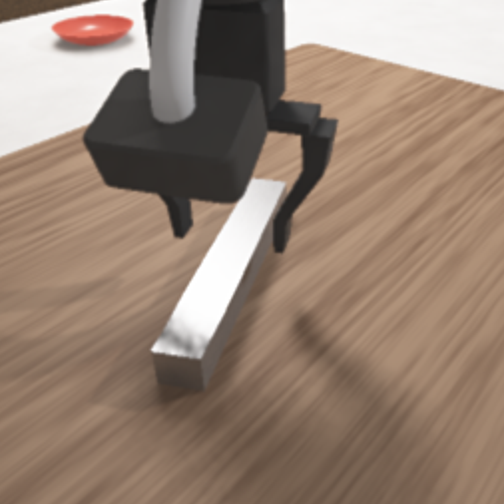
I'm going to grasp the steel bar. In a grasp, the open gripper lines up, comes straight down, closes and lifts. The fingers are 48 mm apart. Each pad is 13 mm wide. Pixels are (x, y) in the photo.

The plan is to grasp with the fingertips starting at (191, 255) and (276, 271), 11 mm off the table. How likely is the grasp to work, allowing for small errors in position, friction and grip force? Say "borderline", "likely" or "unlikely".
likely
